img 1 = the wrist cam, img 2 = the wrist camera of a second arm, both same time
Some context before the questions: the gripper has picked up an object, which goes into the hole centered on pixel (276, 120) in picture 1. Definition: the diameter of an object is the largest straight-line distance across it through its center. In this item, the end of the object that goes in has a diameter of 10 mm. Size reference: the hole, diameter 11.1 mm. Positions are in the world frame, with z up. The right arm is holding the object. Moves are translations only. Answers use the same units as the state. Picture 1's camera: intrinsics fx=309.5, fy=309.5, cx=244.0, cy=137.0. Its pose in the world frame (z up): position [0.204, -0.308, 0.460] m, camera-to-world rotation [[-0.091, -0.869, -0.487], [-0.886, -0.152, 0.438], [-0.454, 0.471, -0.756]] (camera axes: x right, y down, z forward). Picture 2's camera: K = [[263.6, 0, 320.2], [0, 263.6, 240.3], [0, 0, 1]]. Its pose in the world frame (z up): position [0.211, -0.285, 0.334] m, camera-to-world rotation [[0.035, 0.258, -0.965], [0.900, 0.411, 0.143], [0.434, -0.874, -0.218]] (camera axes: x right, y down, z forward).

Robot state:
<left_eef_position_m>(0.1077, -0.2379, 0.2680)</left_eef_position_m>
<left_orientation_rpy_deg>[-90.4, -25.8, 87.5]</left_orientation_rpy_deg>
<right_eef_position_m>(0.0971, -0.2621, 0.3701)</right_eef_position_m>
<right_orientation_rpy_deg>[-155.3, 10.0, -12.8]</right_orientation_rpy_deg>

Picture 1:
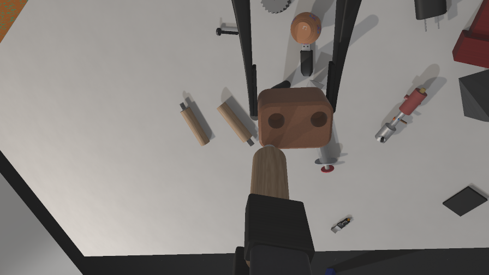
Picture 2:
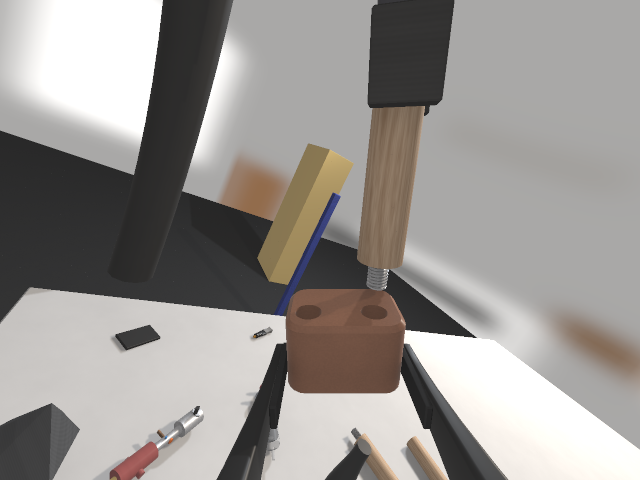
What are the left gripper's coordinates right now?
(0.1077, -0.2379, 0.2680)
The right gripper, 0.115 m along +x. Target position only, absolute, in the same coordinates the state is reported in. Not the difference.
(0.2121, -0.2621, 0.3701)
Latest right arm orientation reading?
[-155.3, 10.0, -12.8]
